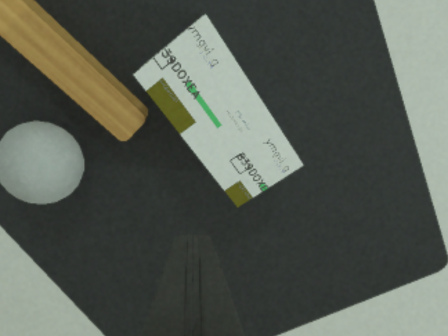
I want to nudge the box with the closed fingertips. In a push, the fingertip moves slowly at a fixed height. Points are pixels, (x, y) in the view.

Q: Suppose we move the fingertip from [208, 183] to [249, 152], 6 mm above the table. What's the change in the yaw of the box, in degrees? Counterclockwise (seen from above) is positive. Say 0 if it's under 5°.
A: 25

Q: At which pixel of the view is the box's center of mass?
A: [220, 111]
